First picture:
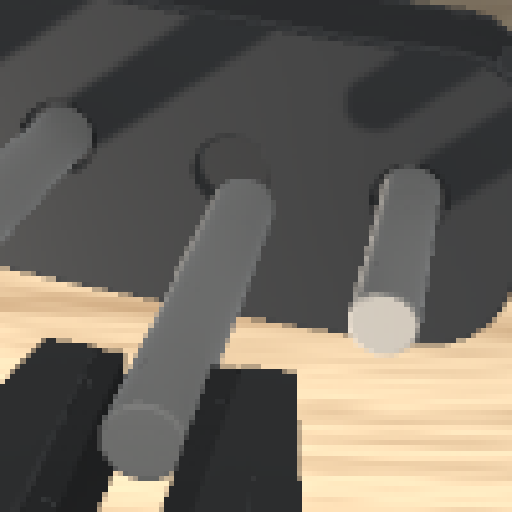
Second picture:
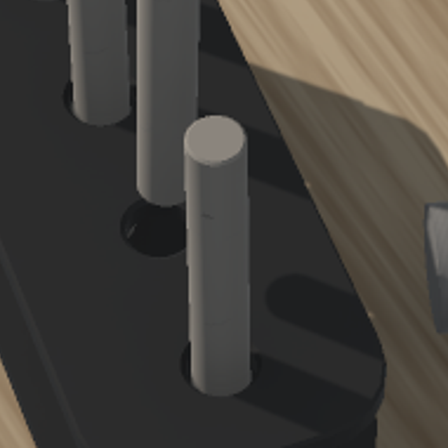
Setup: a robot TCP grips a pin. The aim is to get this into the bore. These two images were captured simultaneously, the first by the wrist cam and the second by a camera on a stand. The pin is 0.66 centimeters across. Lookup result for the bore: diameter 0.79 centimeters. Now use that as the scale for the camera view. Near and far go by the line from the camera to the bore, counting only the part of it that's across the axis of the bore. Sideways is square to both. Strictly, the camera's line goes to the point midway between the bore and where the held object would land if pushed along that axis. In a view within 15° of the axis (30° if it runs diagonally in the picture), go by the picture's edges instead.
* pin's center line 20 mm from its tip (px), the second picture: (167, 75)
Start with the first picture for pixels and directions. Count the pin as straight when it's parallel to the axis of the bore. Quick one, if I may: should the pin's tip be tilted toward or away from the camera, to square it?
Toward
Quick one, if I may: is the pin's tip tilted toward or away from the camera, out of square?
Away
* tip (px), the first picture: (243, 206)
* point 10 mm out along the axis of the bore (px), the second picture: (157, 173)
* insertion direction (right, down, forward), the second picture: [0.00, 0.67, 0.74]
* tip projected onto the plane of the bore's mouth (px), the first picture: (258, 176)
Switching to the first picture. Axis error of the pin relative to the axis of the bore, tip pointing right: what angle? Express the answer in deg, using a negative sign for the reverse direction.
-1
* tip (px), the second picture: (166, 183)
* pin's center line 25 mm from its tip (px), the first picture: (213, 276)
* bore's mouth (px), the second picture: (159, 226)
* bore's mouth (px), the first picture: (231, 171)
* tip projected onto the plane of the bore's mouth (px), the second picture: (168, 247)
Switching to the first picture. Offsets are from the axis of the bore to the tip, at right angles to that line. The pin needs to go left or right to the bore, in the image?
Left
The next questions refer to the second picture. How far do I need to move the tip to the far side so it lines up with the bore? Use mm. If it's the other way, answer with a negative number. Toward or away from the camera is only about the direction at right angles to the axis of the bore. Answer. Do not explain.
3.0
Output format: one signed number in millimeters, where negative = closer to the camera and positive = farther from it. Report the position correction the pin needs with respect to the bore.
3.0
